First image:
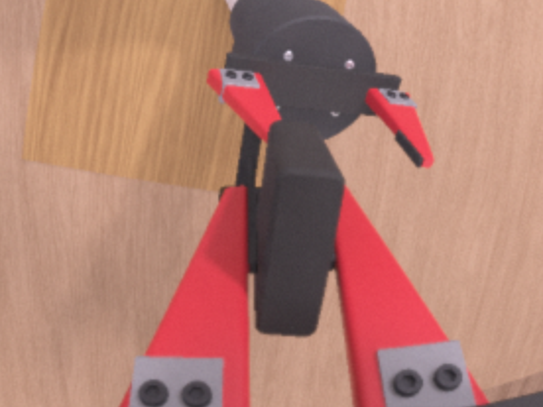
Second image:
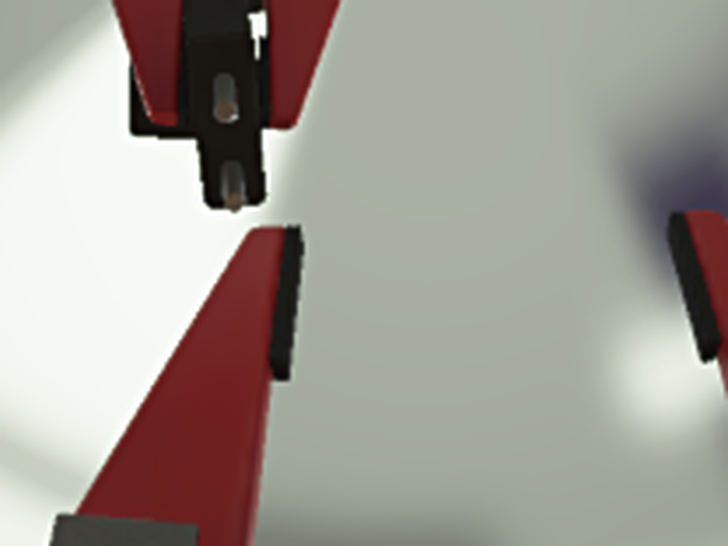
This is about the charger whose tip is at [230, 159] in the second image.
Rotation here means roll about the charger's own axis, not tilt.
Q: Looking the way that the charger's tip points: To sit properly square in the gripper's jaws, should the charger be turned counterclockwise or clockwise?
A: Counterclockwise
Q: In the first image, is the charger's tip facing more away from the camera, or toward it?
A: Away
